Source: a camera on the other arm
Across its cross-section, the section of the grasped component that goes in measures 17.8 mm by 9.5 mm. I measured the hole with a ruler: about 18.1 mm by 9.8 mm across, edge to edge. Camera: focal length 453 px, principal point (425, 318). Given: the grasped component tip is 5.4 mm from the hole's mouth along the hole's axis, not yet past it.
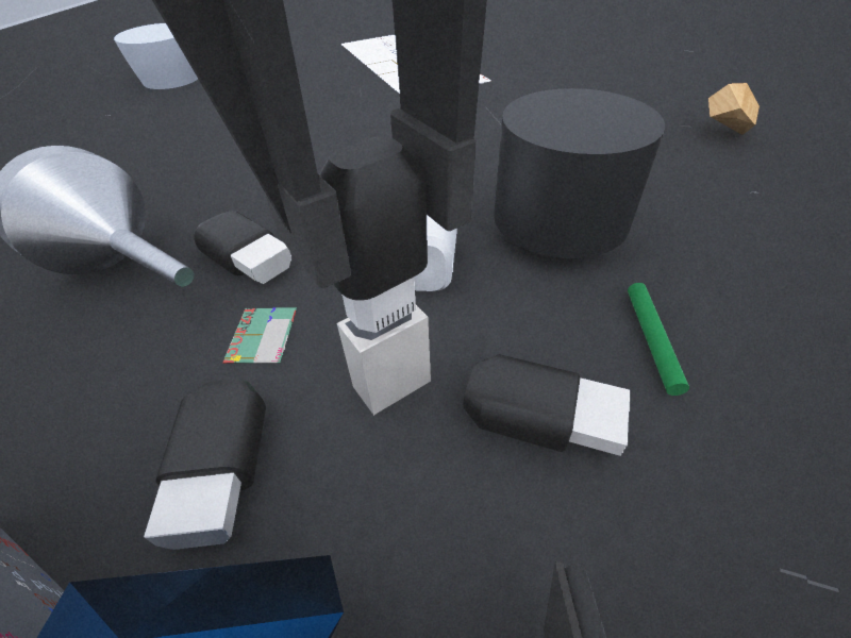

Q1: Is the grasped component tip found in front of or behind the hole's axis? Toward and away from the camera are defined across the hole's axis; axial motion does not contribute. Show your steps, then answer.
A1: Bottom at (385, 311), hole at (382, 319)
Gap along the axis ≈ 5.4 mm
Pushed straight in, it lands at (387, 325)
Its miss has a component of 7.0 px toward the viewer
Scale that way ≈ 2.66 px/mm
Offset = 7.0 / 2.66 = 2.6 mm
Final answer: In front

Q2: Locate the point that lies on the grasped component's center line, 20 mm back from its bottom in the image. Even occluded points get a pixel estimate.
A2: (378, 250)

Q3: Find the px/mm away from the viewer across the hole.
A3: 2.6

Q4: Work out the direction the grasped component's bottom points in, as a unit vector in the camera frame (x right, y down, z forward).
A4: [0.02, 0.68, 0.74]

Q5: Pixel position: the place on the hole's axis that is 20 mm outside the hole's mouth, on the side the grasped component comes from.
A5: (373, 261)

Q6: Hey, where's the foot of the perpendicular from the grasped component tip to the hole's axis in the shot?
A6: (380, 305)

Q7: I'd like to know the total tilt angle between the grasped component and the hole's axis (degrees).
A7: 1
